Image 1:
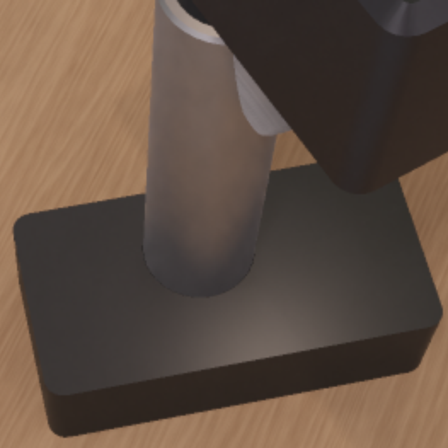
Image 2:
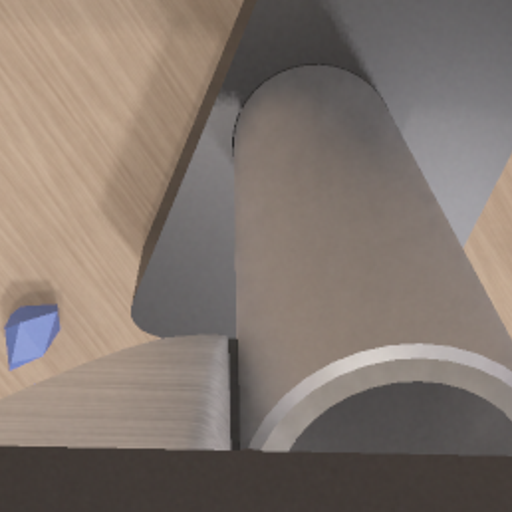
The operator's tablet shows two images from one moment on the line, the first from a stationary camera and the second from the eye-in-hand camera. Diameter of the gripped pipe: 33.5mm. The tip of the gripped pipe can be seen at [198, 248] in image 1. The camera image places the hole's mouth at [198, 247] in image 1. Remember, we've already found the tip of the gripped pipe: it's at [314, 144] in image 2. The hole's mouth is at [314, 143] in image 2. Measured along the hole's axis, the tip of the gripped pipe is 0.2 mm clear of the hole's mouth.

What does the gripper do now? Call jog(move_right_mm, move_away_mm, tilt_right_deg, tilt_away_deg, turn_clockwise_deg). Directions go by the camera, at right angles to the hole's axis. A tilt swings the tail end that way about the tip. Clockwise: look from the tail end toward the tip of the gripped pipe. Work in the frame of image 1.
jog(0.0, 0.2, 0, 0, 0)
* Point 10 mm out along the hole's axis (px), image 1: [200, 230]
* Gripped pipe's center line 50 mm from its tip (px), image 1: [209, 153]
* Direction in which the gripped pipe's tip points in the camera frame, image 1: [0.00, 0.40, 0.92]
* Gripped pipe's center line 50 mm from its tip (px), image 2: [338, 236]
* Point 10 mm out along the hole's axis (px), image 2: [318, 158]
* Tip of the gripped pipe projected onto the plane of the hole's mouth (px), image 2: [314, 143]
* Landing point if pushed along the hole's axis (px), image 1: [198, 248]
